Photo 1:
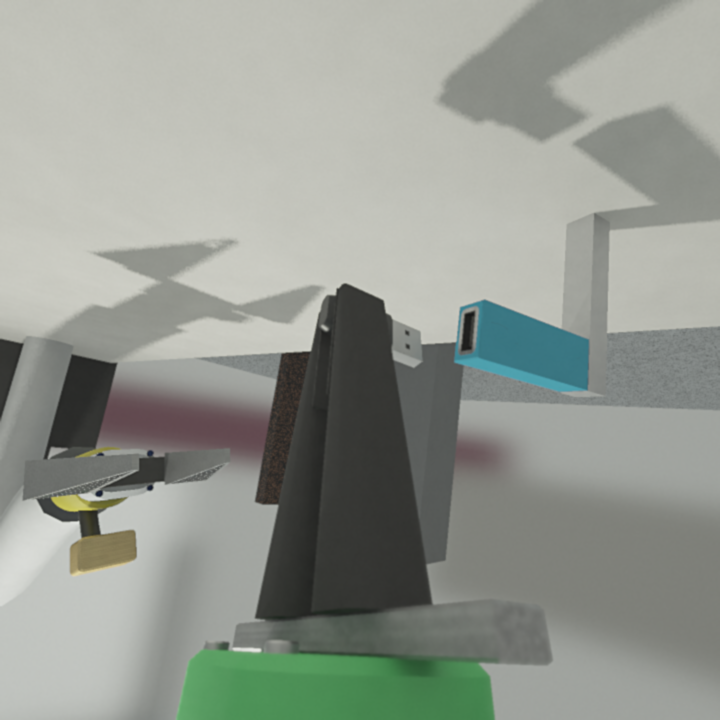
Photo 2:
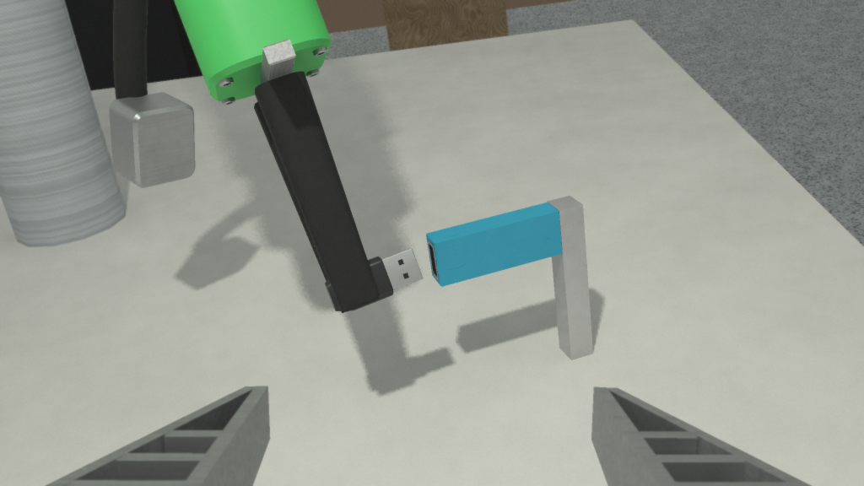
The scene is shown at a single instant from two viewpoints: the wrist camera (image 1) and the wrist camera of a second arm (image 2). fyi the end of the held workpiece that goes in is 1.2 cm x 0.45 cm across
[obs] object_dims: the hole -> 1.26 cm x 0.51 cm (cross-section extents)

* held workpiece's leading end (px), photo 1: (417, 349)
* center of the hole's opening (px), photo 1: (468, 331)
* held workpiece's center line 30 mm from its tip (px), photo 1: (335, 315)
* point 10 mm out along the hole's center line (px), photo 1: (443, 322)
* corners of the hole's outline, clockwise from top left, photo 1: (464, 313), (475, 309), (472, 349), (460, 351)
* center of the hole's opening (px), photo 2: (433, 260)
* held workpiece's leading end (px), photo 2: (416, 263)
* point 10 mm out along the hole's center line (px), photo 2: (408, 266)
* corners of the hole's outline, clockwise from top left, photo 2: (428, 243), (432, 247), (437, 277), (433, 272)
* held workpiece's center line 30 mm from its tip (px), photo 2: (340, 293)
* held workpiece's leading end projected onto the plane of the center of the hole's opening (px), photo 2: (440, 256)
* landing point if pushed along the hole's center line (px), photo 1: (440, 355)

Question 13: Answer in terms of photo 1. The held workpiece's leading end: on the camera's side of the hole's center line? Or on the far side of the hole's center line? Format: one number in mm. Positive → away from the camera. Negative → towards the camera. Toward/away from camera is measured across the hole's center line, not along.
9.3

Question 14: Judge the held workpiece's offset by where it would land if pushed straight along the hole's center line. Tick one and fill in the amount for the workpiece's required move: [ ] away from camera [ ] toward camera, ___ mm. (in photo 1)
Toward camera, 9.3 mm

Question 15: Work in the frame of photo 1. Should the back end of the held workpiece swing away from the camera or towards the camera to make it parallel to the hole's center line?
towards

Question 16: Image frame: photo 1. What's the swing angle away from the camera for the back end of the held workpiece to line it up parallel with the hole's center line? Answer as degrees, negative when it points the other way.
-4

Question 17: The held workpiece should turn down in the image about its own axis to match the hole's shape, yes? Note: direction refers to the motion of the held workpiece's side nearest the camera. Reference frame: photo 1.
yes

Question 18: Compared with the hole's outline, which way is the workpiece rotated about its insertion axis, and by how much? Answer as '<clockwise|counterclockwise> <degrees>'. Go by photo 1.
counterclockwise 23

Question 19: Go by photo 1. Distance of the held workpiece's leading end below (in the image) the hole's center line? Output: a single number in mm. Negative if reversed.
10.1

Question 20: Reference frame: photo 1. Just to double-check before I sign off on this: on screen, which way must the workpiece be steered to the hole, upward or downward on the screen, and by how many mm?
Upward, 10.1 mm
